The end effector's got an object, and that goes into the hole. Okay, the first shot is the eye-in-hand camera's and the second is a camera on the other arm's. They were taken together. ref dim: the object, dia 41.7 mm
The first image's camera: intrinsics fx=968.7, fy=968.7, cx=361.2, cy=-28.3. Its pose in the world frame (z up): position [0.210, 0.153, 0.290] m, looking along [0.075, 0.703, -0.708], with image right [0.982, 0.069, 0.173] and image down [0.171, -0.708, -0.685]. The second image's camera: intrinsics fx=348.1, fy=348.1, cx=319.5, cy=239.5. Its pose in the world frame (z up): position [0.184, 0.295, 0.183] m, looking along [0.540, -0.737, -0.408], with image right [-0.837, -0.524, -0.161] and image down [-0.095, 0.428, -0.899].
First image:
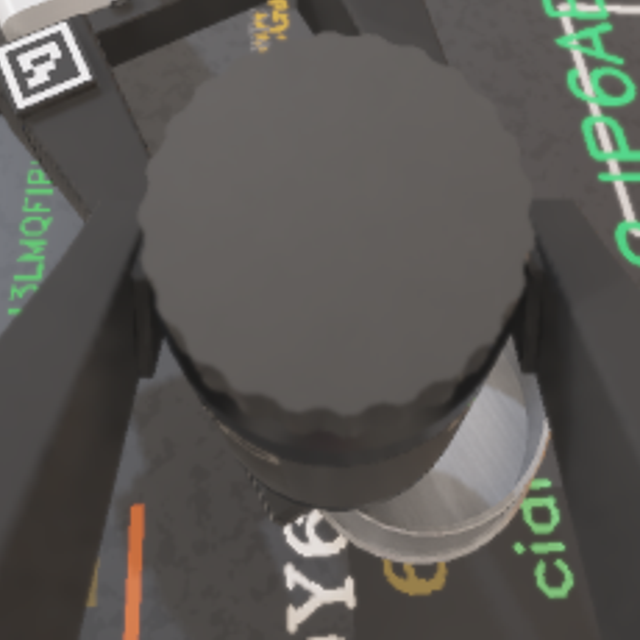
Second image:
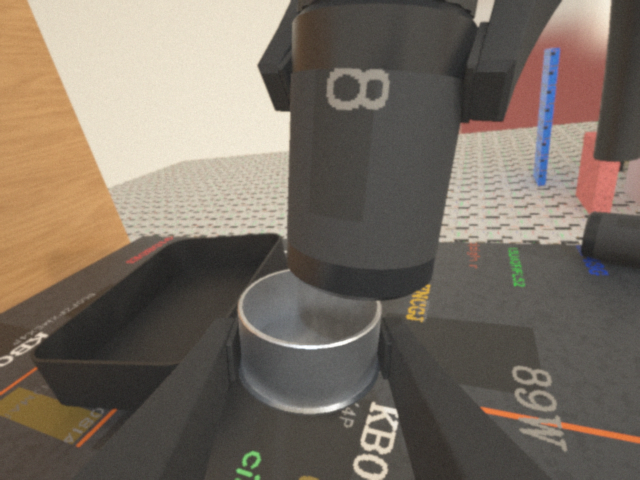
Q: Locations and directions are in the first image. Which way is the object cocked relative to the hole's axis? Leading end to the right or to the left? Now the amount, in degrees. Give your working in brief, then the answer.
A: Leading end at (339, 368)
50 mm back along its center line: (338, 276)
If it were straight, that would be at (342, 253)
The difference has a component of 4.3 px to the left
At about 8.16 px/mm, that's 4.3 / 8.16 = 0.5 mm
Its tail end leans asin(0.5 / 50) = 1° that way, so its leading end points to the right
Answer: Right, 1 degree
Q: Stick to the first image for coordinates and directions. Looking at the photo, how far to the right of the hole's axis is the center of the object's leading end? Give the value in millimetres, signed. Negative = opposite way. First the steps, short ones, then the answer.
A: Leading end at (339, 368), hole at (423, 387)
Gap along the axis ≈ 14.8 mm
Pushed straight in, it lands at (338, 392)
Its miss has a component of 85.1 px to the left
Scale that way ≈ 5.65 px/mm
Offset = 85.1 / 5.65 = 15.1 mm
Answer: -15.1
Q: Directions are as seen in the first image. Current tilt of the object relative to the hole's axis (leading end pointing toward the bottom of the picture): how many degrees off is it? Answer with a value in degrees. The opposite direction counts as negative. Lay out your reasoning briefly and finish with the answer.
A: Leading end at (339, 368)
50 mm back along its center line: (338, 276)
If it were straight, that would be at (342, 253)
The difference has a component of 23.5 px toward the bottom of the picture
At about 7.97 px/mm, that's 23.5 / 7.97 = 2.9 mm
Its tail end leans asin(2.9 / 50) = 3° that way, so its leading end points toward the top of the picture
Answer: -3
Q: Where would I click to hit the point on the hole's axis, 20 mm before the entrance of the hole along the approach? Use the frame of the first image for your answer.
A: (433, 353)
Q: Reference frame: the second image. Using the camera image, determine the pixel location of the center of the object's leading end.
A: (357, 268)
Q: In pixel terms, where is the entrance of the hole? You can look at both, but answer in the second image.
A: (310, 299)
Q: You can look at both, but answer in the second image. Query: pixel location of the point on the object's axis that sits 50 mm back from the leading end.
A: (376, 82)
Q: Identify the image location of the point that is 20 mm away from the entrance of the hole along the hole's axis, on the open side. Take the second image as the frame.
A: (310, 243)
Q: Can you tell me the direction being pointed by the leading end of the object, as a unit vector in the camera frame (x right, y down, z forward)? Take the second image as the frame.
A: [-0.06, 0.94, 0.34]
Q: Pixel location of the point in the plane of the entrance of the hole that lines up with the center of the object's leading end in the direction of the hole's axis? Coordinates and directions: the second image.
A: (354, 311)
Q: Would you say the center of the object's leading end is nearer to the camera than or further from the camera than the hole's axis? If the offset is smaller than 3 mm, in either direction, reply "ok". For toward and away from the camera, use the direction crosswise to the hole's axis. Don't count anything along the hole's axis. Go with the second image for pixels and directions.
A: Nearer
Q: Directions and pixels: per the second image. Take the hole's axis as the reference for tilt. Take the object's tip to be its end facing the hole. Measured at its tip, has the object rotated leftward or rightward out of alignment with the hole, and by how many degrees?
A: Leftward, 2°
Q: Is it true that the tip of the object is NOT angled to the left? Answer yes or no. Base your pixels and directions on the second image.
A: no
